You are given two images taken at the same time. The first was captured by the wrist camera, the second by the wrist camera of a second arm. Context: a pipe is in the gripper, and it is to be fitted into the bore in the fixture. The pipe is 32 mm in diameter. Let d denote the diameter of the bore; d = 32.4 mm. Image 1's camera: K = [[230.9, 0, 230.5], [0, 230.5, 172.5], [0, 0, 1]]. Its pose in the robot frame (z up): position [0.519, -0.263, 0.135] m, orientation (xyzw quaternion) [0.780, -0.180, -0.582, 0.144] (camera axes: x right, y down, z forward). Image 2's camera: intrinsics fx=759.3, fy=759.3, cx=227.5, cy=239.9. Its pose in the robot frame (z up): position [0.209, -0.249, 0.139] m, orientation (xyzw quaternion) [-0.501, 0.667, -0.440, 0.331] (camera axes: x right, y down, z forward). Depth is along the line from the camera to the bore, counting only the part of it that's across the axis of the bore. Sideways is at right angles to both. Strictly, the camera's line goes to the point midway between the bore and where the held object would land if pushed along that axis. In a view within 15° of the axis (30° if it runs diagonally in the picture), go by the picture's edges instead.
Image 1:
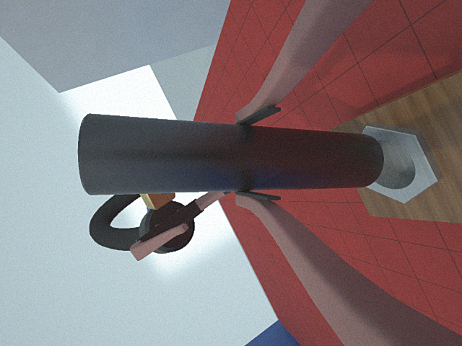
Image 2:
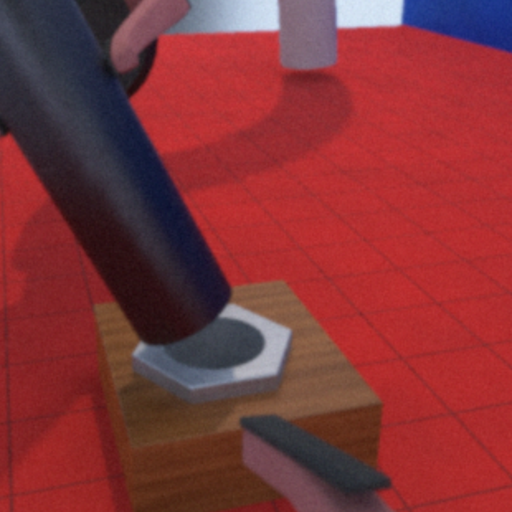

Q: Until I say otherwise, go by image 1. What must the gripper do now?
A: Swing the pipe's rear end 23° toward the bottom of the picture and 13° away from the viewer, pivoting on its tip. Move the pipe 10.3 mm toward the bottom of the picture. Then guide it straight in.
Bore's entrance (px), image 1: [385, 165]
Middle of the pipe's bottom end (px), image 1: [358, 160]
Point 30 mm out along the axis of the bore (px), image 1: [350, 187]
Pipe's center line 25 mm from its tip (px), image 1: [324, 160]
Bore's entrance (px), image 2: [214, 341]
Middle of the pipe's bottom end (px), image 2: [184, 311]
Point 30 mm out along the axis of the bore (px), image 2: [213, 255]
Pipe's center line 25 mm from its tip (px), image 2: [145, 244]
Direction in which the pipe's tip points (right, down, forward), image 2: [0.43, 0.81, 0.39]
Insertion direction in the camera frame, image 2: [0.00, 0.92, 0.39]
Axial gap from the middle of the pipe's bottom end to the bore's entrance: 13.9 mm
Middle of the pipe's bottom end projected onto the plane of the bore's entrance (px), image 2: [185, 350]
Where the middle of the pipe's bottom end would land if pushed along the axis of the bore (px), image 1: [374, 151]
